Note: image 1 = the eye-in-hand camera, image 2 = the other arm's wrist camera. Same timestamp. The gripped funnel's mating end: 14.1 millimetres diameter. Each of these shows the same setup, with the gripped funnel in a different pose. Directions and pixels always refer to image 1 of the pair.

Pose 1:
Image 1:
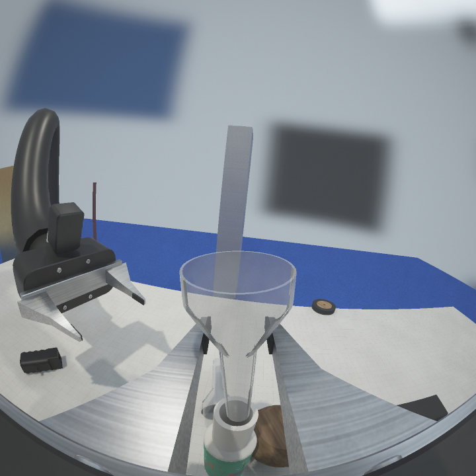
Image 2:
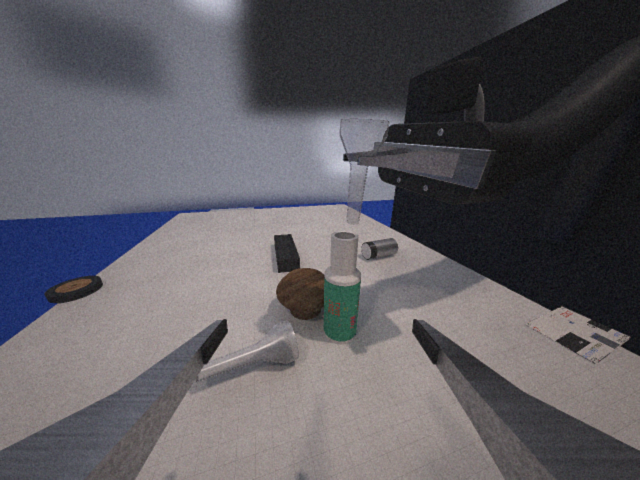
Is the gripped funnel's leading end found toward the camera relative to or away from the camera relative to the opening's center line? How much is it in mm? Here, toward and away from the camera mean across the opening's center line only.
7 mm toward
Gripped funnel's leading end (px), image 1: [237, 412]
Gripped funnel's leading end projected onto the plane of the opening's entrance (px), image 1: [235, 422]

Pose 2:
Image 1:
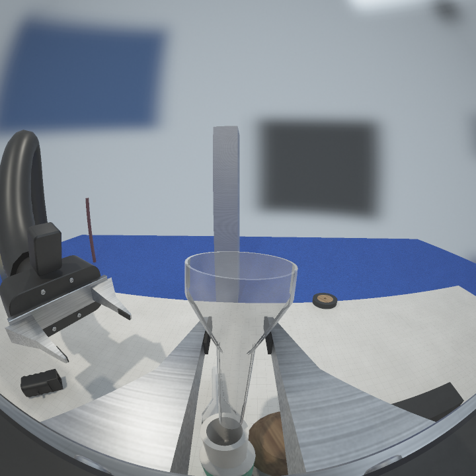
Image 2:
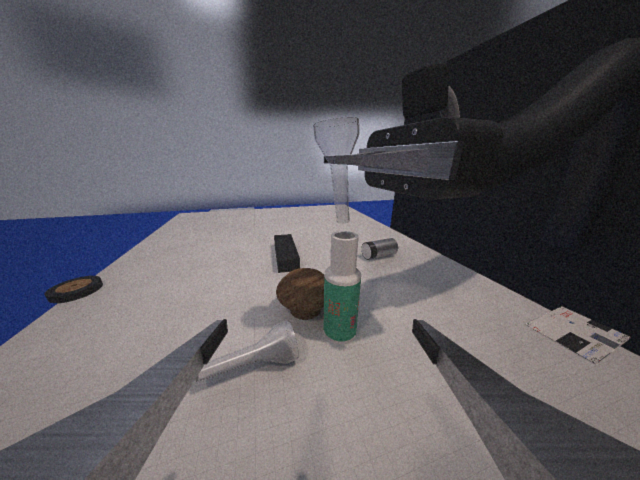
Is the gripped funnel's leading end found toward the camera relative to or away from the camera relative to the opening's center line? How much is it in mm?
0 mm
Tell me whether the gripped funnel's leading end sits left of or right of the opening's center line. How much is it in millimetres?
4 mm right
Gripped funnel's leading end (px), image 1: [230, 420]
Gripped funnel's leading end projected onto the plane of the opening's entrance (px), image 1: [231, 430]

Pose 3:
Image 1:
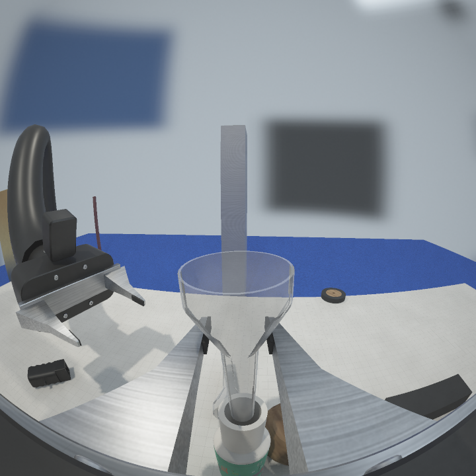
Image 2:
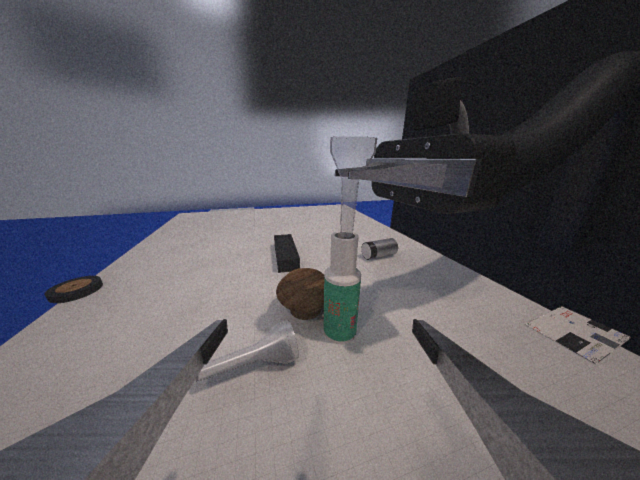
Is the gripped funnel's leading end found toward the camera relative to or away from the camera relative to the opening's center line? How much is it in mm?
1 mm toward
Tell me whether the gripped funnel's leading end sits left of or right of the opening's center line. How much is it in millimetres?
0 mm
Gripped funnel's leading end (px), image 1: [242, 412]
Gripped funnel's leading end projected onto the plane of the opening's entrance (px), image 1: [242, 413]
